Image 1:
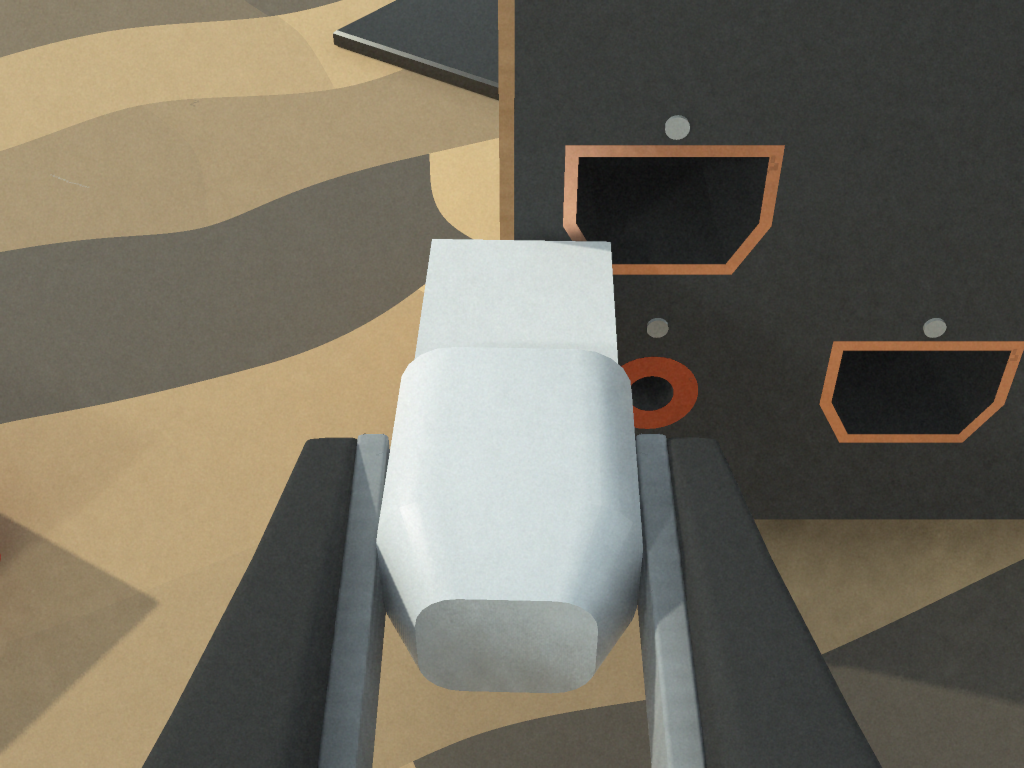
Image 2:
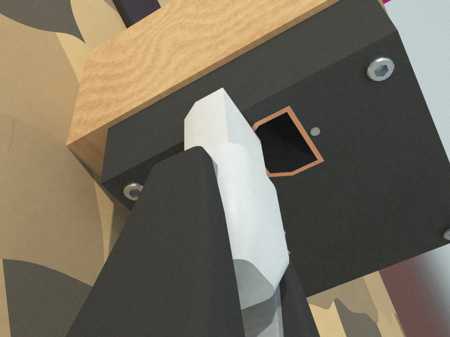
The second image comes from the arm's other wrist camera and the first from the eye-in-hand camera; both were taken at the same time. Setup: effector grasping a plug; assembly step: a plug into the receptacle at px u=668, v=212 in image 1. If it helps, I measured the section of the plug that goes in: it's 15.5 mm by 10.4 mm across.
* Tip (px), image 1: [520, 287]
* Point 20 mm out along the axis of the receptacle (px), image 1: [696, 358]
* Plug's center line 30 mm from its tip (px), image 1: [510, 536]
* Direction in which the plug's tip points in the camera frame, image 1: [0.03, -0.65, 0.76]
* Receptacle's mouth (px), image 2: [280, 147]
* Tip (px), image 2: [220, 125]
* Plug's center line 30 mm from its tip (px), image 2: [230, 237]
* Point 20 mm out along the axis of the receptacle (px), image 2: [297, 216]
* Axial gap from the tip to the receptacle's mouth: 0.4 mm
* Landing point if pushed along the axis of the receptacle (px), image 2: [220, 124]
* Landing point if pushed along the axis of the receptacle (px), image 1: [520, 284]
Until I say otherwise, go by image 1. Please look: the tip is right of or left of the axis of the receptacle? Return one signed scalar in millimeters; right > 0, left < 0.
-13.5
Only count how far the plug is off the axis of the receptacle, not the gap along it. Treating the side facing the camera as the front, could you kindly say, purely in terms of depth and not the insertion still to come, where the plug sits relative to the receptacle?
Behind it
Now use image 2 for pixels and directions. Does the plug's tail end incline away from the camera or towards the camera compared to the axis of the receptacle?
Towards
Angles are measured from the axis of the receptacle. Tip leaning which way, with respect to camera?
Away from the camera.
